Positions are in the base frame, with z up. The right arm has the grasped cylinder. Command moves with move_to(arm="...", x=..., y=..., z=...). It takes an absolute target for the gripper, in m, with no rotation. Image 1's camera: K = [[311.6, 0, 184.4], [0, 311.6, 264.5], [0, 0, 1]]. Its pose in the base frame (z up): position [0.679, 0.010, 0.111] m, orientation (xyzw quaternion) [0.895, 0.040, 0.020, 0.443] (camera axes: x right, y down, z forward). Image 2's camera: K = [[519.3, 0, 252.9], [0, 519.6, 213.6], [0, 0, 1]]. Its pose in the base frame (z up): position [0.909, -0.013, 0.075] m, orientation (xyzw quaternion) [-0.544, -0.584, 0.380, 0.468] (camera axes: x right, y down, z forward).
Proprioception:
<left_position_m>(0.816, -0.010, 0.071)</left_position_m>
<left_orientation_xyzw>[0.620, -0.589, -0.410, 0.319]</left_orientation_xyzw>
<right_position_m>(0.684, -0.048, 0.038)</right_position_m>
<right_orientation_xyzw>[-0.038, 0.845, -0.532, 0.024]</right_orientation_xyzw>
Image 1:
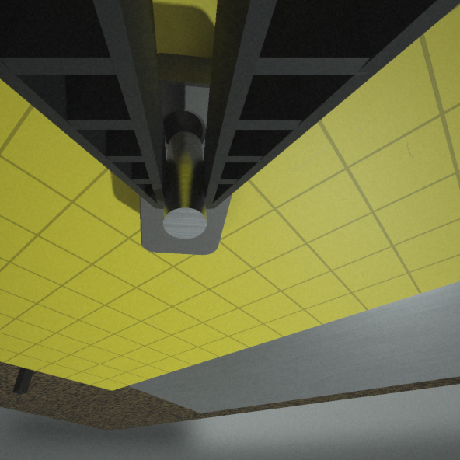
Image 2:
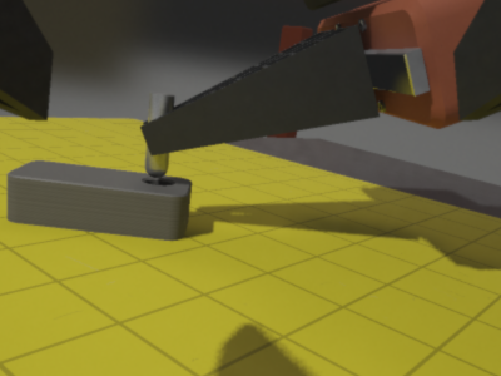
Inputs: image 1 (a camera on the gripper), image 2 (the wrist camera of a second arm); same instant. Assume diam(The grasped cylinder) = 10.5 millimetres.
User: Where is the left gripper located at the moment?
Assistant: (0.816, -0.010, 0.071)
